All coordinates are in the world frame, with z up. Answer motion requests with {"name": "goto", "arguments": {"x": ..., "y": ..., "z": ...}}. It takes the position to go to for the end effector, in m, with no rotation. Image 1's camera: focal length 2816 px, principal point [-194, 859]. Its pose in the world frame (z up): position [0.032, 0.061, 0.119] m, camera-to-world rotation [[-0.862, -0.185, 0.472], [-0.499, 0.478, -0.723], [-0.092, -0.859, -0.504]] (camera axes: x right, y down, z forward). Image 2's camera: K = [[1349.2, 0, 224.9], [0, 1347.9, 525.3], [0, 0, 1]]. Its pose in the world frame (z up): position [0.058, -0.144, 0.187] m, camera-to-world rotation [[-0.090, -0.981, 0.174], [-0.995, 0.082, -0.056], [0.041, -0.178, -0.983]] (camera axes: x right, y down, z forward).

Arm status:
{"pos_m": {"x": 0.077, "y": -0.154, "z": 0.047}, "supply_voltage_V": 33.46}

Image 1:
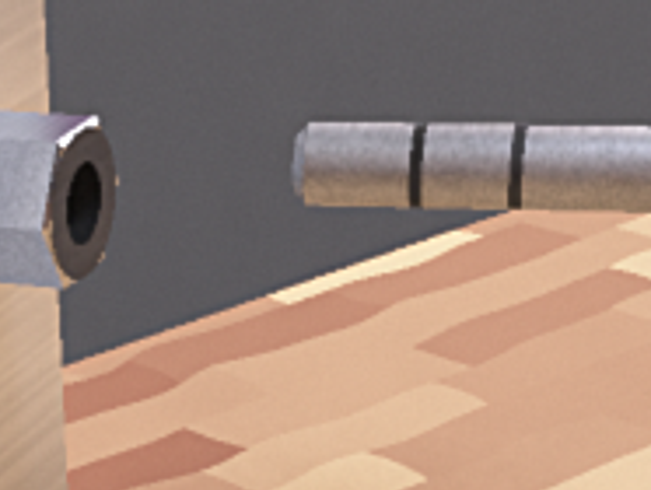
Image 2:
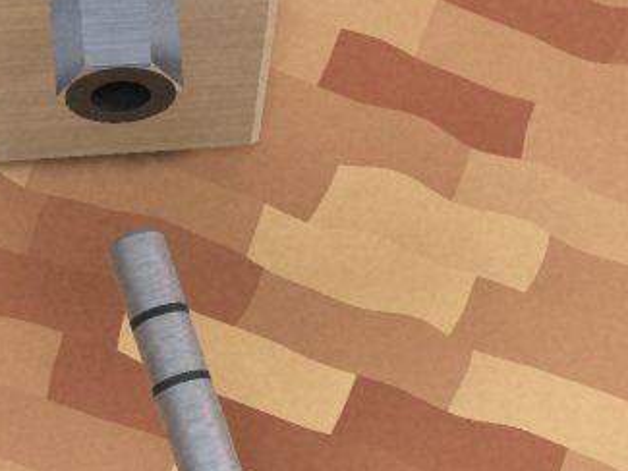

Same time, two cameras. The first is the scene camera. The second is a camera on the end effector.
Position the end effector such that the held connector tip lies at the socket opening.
{"name": "goto", "arguments": {"x": 0.096, "y": -0.154, "z": 0.042}}
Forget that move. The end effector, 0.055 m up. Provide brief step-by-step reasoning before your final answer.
Now at {"x": 0.077, "y": -0.154, "z": 0.047}
Move by {"x": 0.000, "y": 0.000, "z": 0.055}
x: 0.077 + 0.000 = 0.077
y: -0.154 + 0.000 = -0.154
z: 0.047 + 0.055 = 0.102
Answer: {"name": "goto", "arguments": {"x": 0.077, "y": -0.154, "z": 0.102}}
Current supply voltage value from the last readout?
33.46 V
